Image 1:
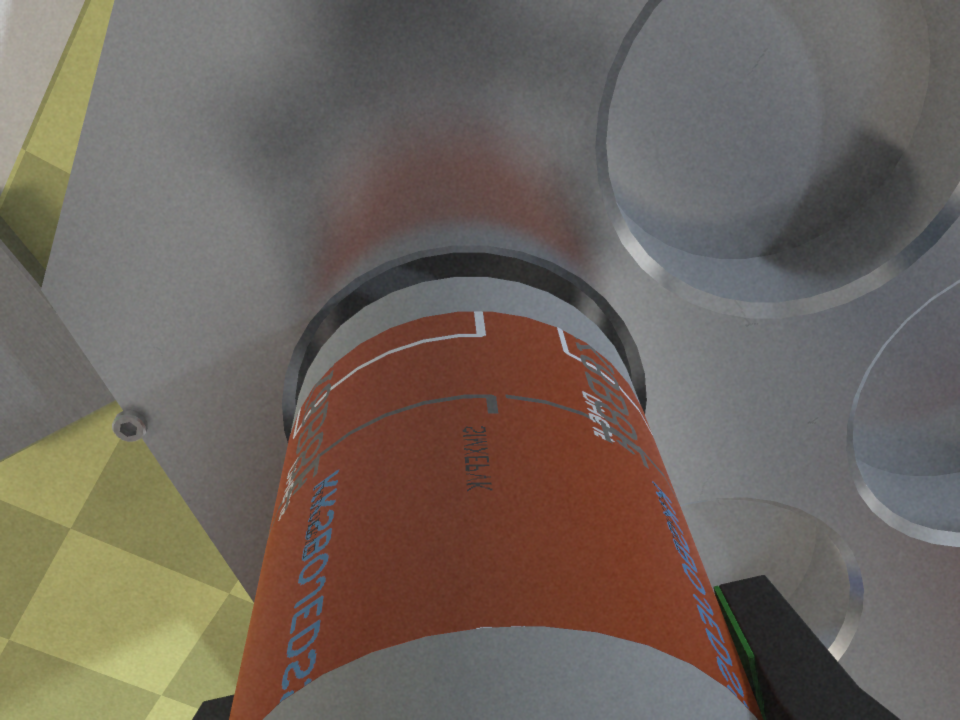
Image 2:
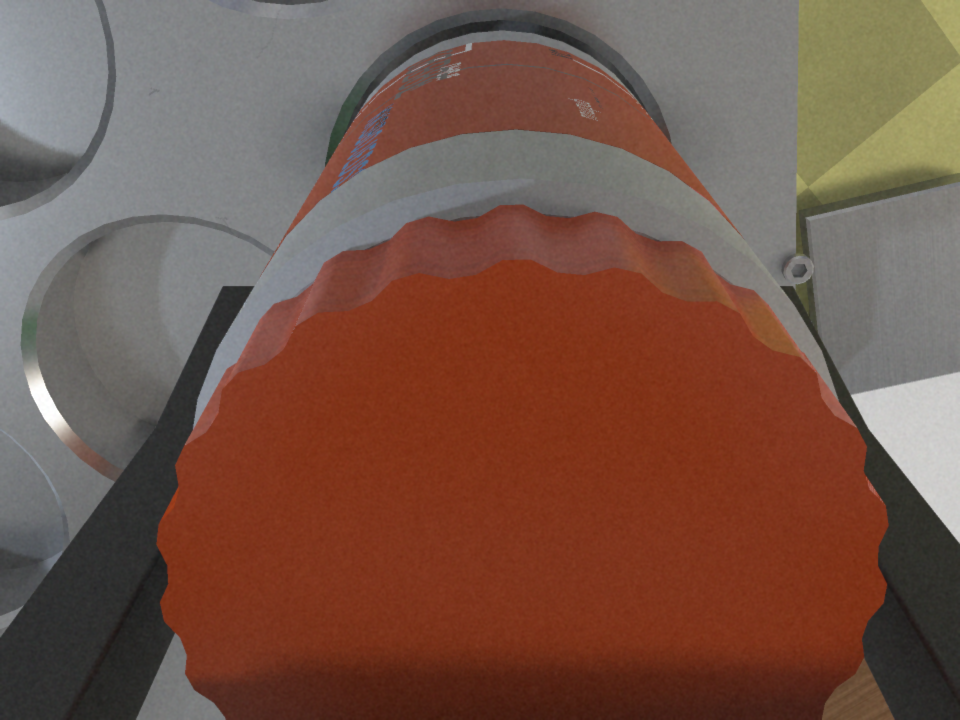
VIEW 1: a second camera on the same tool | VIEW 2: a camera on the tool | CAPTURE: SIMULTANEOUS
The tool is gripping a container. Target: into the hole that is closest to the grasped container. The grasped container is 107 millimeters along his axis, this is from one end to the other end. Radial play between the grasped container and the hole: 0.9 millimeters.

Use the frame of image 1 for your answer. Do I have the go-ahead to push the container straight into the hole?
Yes. It's lined up and straight, so push it straight in.
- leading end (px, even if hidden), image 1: [466, 426]
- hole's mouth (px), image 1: [466, 415]
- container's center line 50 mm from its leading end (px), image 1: [484, 644]
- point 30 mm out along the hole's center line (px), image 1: [475, 524]
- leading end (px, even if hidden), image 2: [500, 199]
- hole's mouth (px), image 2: [499, 194]
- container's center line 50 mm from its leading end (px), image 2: [506, 309]
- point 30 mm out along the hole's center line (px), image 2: [502, 249]
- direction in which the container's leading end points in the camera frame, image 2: [0.00, -0.44, 0.90]
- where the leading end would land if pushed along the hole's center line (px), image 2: [500, 194]
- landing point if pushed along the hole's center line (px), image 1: [466, 415]
